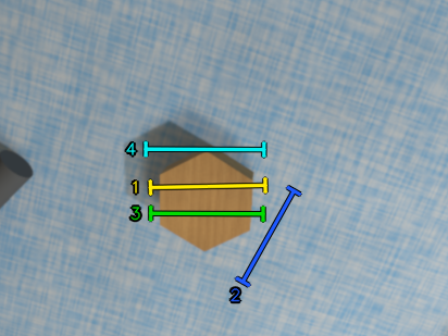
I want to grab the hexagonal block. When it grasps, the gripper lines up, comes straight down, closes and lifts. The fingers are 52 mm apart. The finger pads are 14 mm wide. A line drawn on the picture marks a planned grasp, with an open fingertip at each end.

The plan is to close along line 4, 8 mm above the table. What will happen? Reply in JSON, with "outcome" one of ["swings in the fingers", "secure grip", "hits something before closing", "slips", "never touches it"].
{"outcome": "slips"}
